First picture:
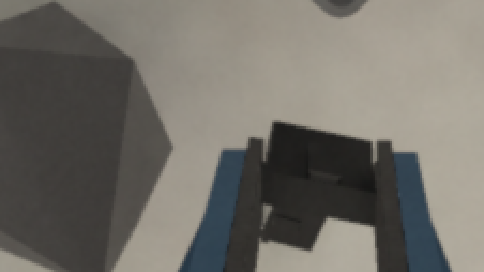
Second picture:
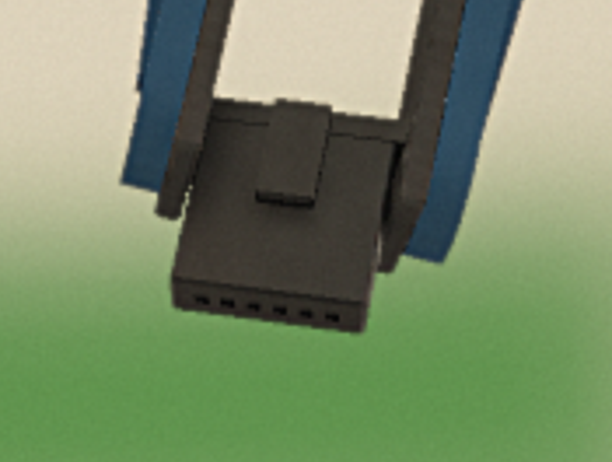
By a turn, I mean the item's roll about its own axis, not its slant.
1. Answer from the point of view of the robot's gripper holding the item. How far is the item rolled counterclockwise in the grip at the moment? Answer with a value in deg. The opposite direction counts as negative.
-12
